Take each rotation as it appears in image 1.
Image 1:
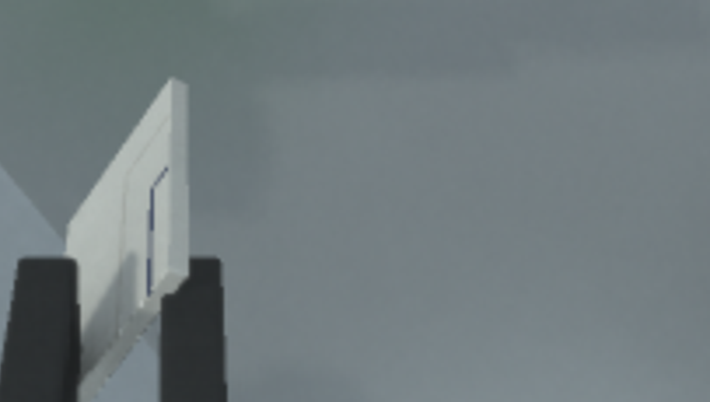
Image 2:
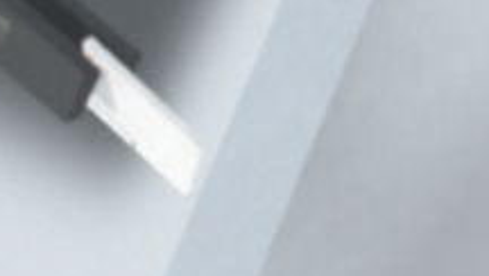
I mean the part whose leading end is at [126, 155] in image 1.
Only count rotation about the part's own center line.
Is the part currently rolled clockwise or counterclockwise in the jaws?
Clockwise
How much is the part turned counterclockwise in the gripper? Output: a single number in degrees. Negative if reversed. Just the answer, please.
-30.5
